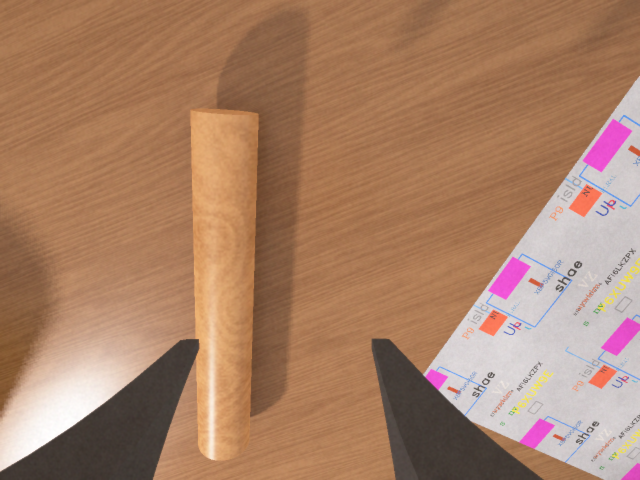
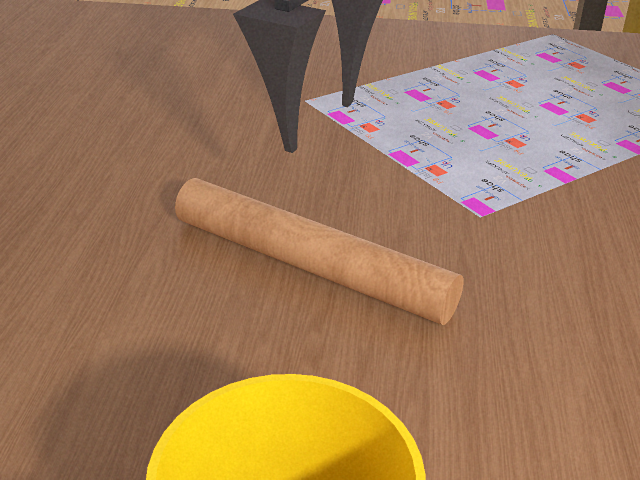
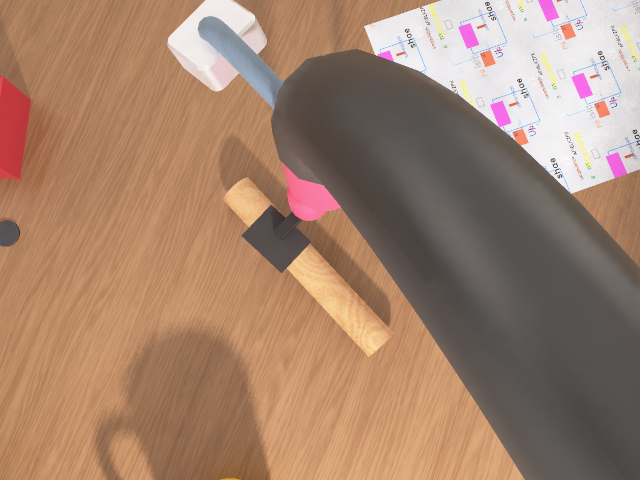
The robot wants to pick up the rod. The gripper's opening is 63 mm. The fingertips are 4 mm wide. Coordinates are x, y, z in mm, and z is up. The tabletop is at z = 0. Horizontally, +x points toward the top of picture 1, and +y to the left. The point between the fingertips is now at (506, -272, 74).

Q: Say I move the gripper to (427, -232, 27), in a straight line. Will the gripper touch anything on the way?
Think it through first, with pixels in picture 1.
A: Path of the gripper's tip: (285, 342) to (220, 421)
Height above the table: 74 mm to 27 mm
Nothing is in the way.
Answer: No
